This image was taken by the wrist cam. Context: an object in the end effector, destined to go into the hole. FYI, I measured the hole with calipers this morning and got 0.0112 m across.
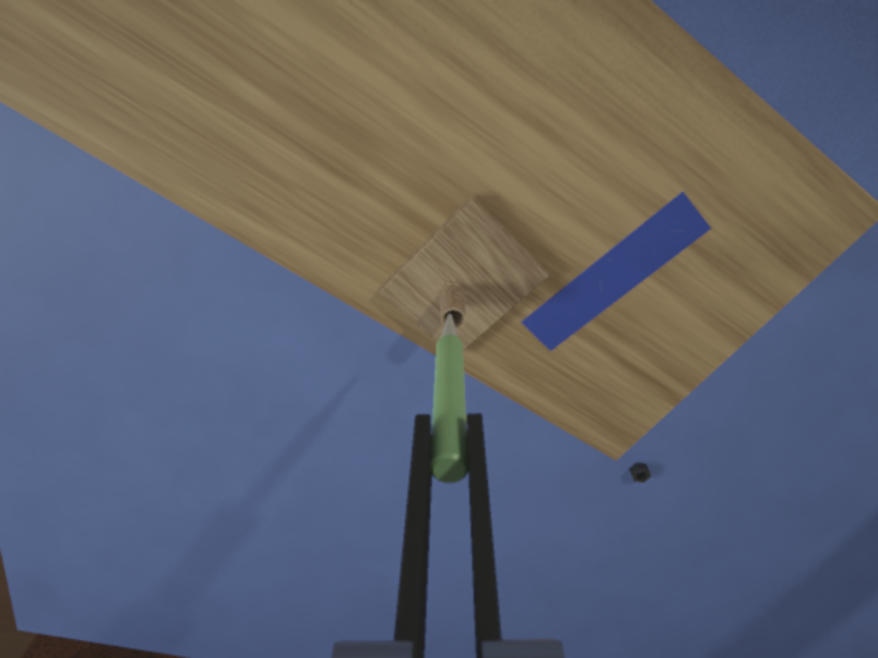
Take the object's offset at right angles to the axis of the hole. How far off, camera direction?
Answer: 16.5 mm too close to the camera.
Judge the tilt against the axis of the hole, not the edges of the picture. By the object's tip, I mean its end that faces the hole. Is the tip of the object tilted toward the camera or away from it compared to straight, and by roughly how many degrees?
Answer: Away from the camera, 2°
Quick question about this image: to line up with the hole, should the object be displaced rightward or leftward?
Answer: It should be displaced rightward.
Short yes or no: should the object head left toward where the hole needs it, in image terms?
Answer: No
